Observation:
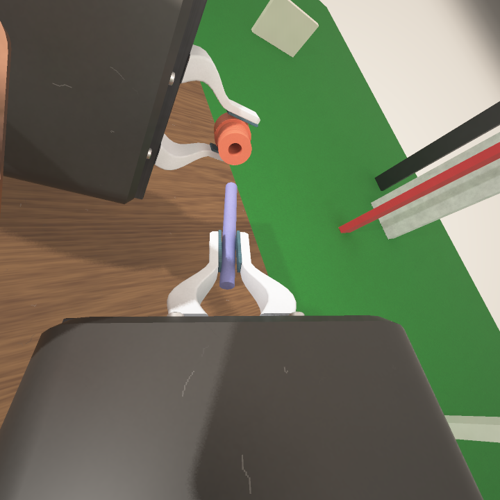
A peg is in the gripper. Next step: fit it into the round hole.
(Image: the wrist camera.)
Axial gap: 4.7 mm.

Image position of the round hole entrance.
[235, 149]
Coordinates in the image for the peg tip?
[231, 186]
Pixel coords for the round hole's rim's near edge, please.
[234, 143]
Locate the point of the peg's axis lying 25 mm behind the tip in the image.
[229, 221]
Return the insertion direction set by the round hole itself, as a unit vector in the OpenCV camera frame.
[-0.11, -0.71, 0.70]
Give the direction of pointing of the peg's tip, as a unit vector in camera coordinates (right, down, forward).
[0.00, -0.80, 0.60]
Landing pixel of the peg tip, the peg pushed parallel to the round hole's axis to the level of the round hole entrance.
[230, 182]
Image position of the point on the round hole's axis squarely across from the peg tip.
[235, 154]
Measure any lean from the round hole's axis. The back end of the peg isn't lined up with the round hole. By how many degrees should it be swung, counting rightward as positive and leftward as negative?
+7.1°
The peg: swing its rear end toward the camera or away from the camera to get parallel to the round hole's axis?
toward
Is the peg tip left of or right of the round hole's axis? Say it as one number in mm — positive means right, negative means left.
-5.0
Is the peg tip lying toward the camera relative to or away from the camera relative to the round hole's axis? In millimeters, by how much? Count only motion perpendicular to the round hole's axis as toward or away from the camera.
away, 17.9 mm
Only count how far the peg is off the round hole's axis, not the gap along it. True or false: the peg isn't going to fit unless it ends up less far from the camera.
True
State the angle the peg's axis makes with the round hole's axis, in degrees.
9.9°
